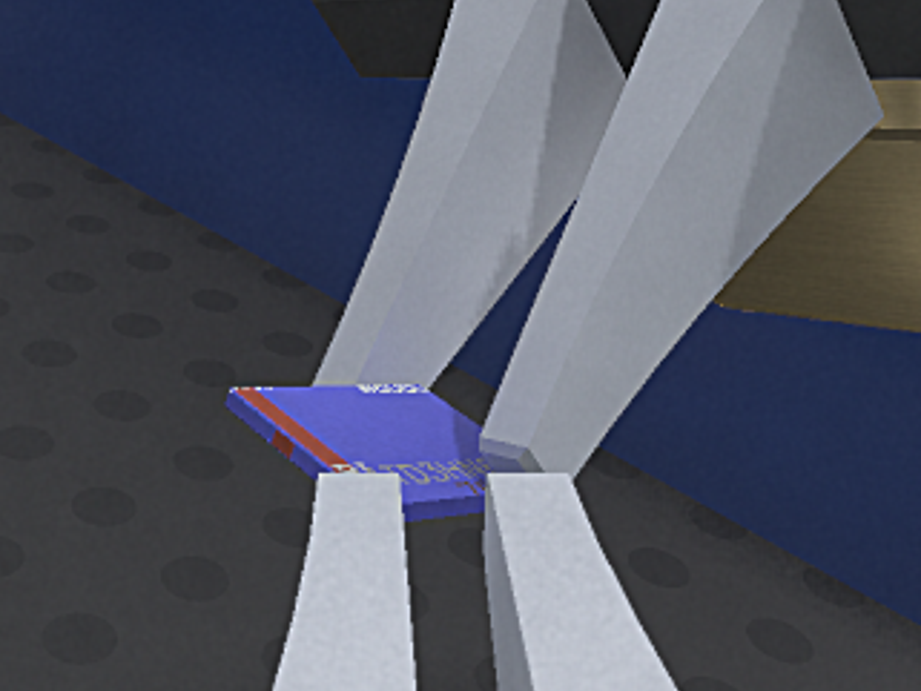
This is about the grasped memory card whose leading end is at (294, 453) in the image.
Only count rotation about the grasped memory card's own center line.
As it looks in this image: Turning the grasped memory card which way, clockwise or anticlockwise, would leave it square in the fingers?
anticlockwise
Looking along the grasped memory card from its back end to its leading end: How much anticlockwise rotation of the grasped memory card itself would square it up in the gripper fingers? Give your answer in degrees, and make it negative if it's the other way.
-19
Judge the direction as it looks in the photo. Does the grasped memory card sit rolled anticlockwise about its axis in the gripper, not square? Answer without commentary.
no
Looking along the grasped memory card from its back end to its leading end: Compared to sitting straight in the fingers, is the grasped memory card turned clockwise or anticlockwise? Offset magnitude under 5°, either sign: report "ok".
anticlockwise
